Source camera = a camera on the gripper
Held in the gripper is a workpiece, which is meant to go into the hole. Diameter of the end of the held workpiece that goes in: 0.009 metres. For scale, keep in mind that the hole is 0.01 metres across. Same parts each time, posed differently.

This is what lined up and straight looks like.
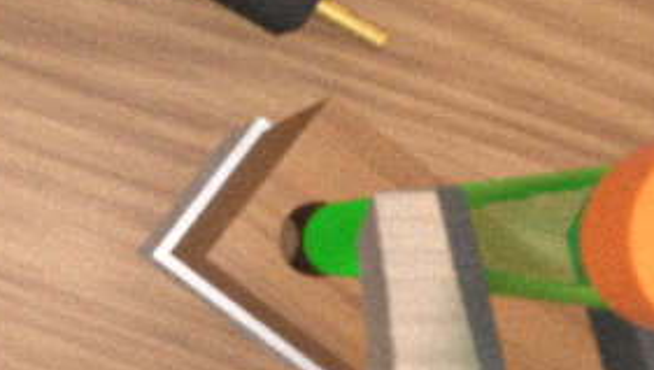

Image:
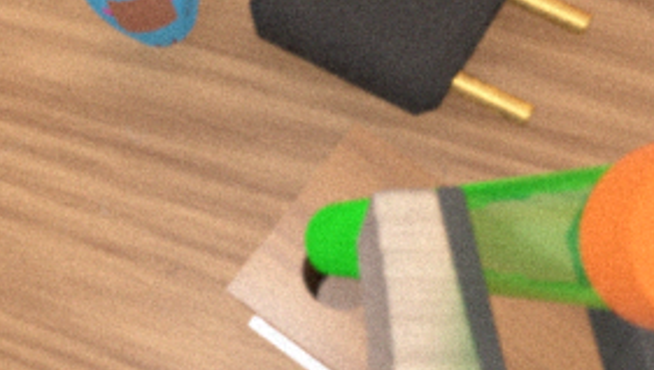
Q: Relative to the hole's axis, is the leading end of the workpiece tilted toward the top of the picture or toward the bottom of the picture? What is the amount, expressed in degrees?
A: up, 8°

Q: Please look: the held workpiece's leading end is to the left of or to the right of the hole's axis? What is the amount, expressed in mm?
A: 0.0 mm

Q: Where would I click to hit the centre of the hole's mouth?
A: [343, 270]

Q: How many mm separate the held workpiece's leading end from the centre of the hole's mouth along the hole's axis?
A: Hard to tell when looking along the axis: about 0 to 15 mm. A look from the side would settle it.

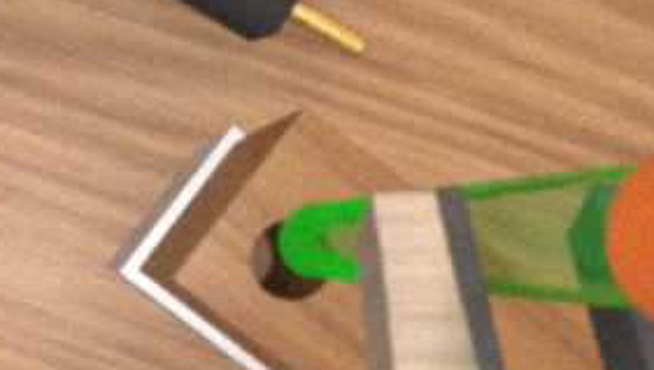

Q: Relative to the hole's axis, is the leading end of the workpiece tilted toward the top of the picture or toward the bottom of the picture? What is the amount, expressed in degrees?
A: 0°

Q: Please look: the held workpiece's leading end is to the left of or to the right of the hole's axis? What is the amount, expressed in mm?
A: right, 2.2 mm

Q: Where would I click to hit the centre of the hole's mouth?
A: [291, 260]

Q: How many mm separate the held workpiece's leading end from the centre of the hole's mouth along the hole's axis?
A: Hard to tell when looking along the axis: about 0 to 10 mm. A look from the side would settle it.

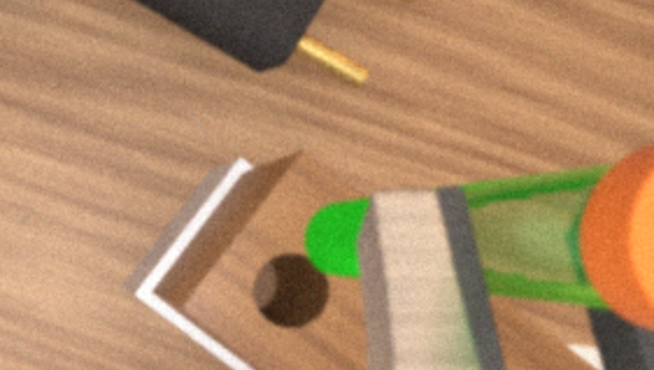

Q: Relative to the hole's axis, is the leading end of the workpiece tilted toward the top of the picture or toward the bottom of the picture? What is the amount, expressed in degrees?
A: 0°

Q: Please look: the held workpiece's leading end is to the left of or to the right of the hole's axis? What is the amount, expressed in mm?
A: right, 2.8 mm

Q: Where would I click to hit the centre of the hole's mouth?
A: [291, 290]

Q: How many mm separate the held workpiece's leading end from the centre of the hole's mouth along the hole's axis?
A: Hard to tell when looking along the axis: about 6 to 25 mm. A look from the side would settle it.

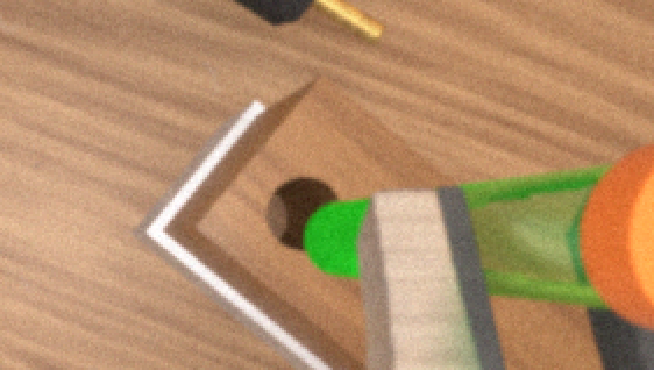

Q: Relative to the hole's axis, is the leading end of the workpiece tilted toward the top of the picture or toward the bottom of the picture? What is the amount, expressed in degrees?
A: 0°

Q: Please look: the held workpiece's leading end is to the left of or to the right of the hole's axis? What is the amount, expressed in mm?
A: right, 0.6 mm

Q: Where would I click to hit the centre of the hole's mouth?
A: [303, 213]

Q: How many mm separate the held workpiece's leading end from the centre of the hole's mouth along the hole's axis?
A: Hard to tell when looking along the axis: about 9 to 28 mm. A look from the side would settle it.

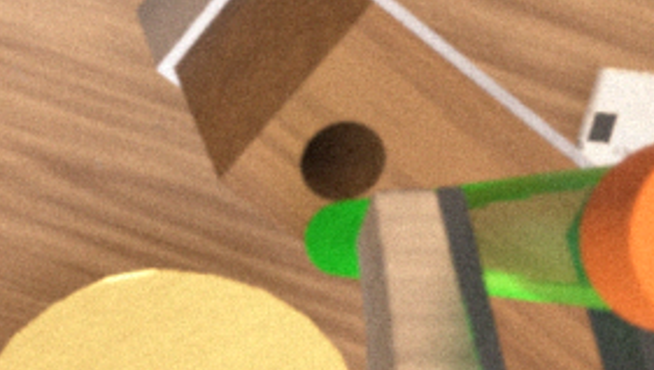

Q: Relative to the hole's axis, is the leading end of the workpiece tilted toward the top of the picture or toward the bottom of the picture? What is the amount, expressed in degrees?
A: down, 22°

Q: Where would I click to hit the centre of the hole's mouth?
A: [342, 161]

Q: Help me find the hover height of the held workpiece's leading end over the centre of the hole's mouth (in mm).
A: 2.2 mm

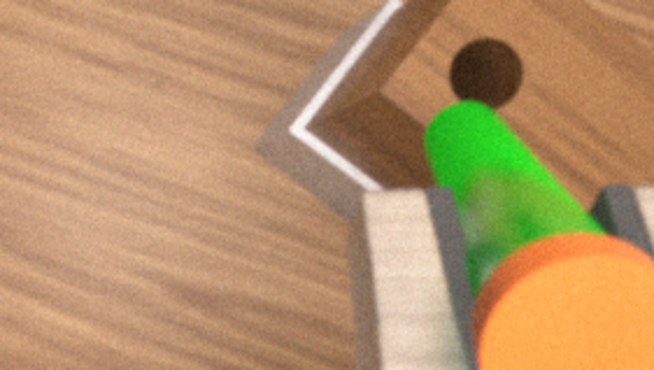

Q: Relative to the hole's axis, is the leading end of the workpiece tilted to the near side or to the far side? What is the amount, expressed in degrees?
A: far side, 16°

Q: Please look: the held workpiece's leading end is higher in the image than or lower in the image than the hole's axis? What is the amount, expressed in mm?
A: lower, 6.9 mm

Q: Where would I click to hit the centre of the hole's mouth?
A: [486, 74]

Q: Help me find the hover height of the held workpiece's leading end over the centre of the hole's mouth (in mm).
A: 29.2 mm
